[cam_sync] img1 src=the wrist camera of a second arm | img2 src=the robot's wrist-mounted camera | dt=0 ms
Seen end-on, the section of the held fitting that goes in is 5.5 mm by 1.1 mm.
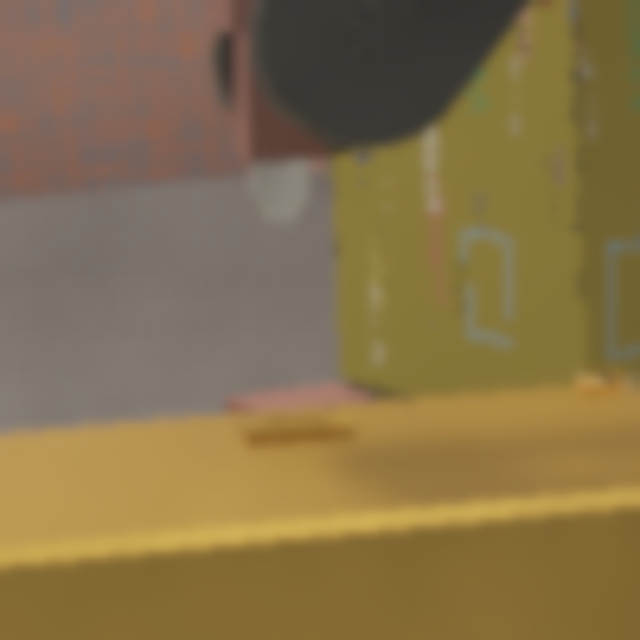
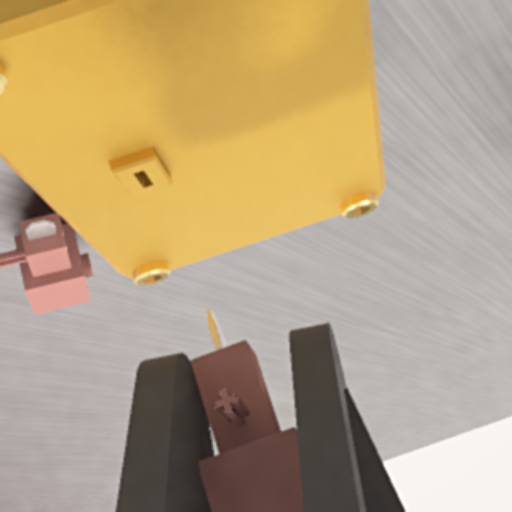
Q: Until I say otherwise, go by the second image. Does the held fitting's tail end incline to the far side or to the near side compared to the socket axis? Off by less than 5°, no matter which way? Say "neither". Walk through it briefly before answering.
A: Tip at (209, 312)
20 mm back along its center line: (258, 464)
If it were straight, that would be at (252, 467)
The difference has a component of 1.1 px to the near side
At about 1.09 px/mm, that's 1.1 / 1.09 = 1.0 mm
Its tail end leans asin(1.0 / 20) = 3° that way, so its tip points to the far side
So: neither
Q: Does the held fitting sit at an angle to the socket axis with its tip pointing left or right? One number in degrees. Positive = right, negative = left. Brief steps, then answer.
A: Tip at (209, 312)
20 mm back along its center line: (258, 464)
If it were straight, that would be at (252, 467)
The difference has a component of 5.5 px right
At about 8.29 px/mm, that's 5.5 / 8.29 = 0.7 mm
Its tail end leans asin(0.7 / 20) = 2° that way, so its tip points left
So: -2
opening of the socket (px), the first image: (296, 418)
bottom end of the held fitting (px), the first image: (280, 220)
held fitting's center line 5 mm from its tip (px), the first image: (280, 168)
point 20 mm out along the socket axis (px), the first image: (287, 217)
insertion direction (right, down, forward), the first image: [0.05, 0.96, 0.27]
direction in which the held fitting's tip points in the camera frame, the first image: [0.00, 0.95, 0.30]
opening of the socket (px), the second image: (143, 179)
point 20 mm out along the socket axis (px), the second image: (180, 317)
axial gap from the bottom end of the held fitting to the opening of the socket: 20.2 mm
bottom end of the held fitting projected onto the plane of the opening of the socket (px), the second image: (171, 174)
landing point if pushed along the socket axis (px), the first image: (289, 426)
